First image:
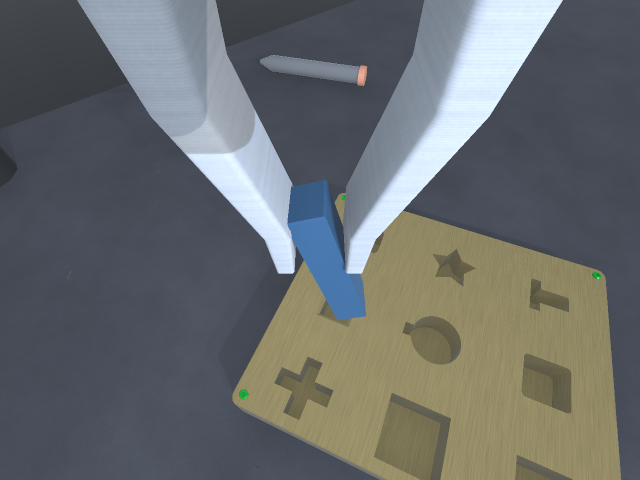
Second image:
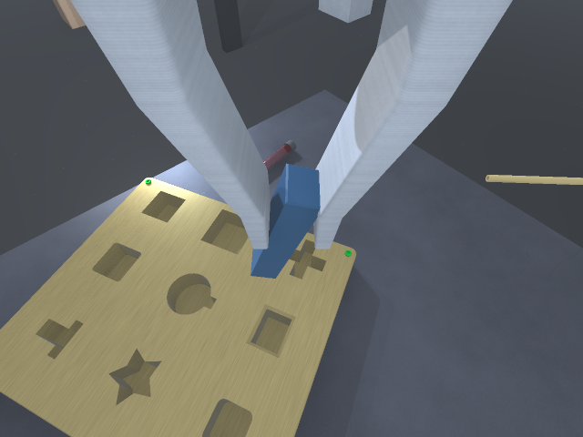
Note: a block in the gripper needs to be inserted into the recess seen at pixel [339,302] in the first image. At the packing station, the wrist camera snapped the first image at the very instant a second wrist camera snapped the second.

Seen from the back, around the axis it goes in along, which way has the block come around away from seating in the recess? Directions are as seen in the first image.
Counterclockwise

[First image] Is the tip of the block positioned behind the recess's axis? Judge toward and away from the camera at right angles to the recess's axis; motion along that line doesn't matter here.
No

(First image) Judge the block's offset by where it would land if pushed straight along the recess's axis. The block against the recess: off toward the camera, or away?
toward the camera
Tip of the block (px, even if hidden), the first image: (351, 301)
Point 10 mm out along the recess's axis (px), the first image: (340, 294)
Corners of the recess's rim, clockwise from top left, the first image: (332, 282), (358, 292), (346, 323), (319, 312)
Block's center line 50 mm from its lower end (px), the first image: (318, 229)
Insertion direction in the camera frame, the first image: [0.00, 0.58, 0.81]
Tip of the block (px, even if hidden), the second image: (263, 261)
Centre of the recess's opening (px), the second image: (271, 329)
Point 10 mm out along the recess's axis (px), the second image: (270, 324)
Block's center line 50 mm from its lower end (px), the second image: (292, 206)
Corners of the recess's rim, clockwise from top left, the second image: (266, 307), (292, 318), (277, 353), (250, 341)
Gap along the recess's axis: 43.9 mm
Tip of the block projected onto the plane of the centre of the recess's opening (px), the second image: (269, 295)
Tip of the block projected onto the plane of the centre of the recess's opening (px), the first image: (345, 336)

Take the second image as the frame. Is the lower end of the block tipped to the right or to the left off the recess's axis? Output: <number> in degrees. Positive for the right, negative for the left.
-15

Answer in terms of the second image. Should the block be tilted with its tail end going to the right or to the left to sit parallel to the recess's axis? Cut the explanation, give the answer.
Left
